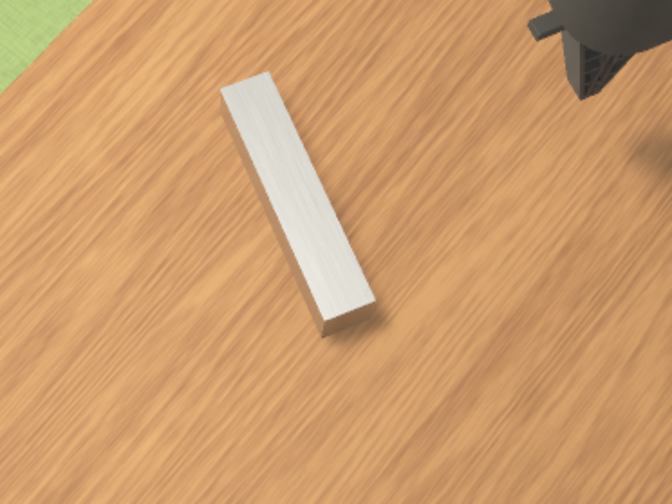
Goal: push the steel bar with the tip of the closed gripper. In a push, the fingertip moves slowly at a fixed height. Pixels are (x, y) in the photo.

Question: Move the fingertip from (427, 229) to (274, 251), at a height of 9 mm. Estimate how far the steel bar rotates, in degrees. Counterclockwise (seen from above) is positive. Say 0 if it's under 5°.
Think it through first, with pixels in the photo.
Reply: In the photo, it goes mostly left.
The center of mass is at (294, 202).
The push's line passes below the center of mass.
Pushing left, below the center of mass, turns it clockwise.
Answer: -32
